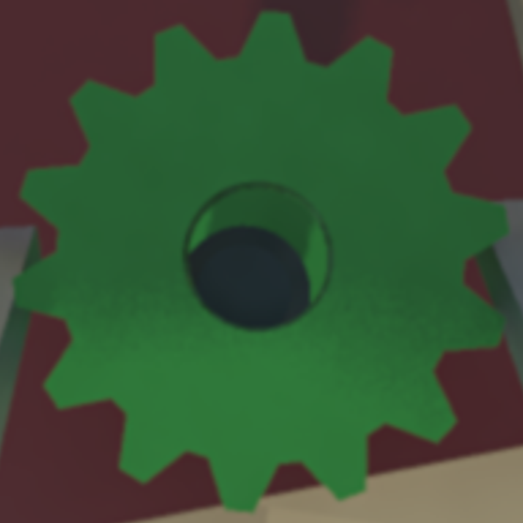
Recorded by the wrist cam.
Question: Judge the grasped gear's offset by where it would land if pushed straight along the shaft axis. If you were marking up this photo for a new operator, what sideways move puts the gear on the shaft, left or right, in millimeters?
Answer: Left, 1.4 mm
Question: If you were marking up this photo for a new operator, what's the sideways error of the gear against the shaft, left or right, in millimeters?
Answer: Right, 1.4 mm
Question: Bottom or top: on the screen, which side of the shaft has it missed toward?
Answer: top
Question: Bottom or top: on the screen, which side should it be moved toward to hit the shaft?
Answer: bottom
